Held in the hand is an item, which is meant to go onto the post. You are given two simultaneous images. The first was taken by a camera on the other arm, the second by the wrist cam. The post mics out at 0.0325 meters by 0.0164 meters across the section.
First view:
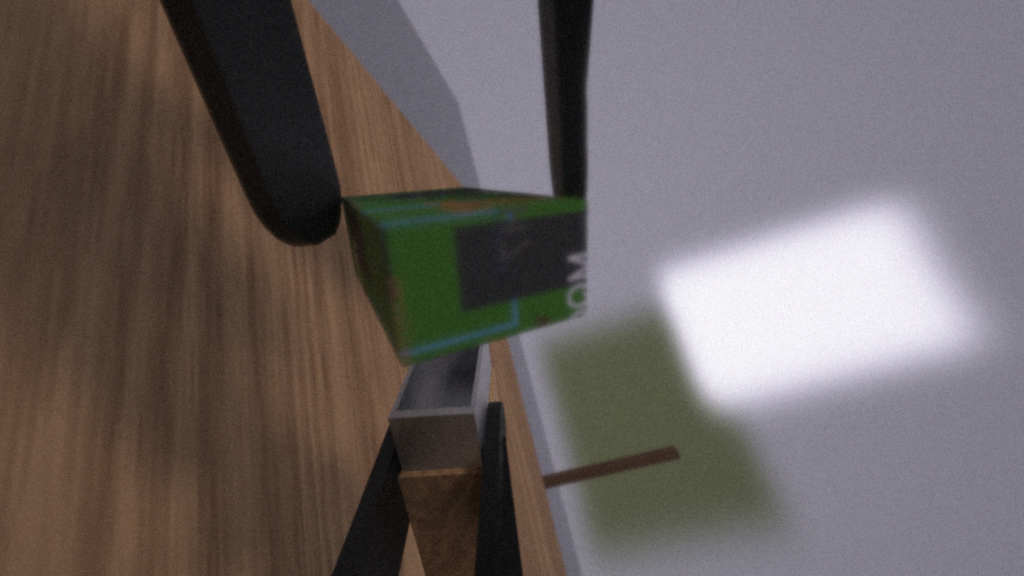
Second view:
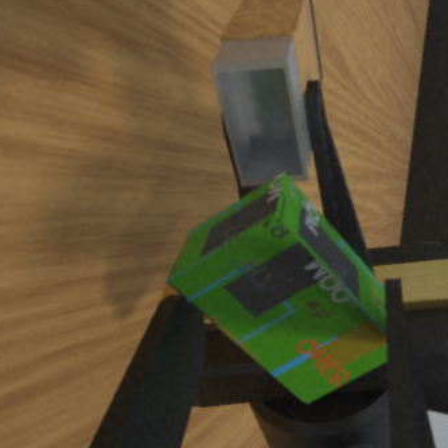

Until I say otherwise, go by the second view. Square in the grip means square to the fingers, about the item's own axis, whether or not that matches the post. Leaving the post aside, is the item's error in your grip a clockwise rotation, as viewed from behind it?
No

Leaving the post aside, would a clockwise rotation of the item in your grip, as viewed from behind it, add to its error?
No

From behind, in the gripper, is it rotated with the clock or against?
against

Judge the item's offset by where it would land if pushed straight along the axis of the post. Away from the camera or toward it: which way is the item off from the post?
away

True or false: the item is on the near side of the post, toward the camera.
False

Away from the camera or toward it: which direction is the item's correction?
Toward the camera.

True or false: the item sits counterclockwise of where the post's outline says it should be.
True.

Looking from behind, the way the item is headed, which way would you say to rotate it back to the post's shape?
Clockwise.

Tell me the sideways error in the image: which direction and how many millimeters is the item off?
Right, 12.6 mm

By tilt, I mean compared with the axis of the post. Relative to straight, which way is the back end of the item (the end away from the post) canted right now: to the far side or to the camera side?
Camera side

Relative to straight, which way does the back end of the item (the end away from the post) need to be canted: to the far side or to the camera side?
Far side

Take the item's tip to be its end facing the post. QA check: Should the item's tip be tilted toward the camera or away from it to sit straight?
The tip should be tilted 6° toward the camera.
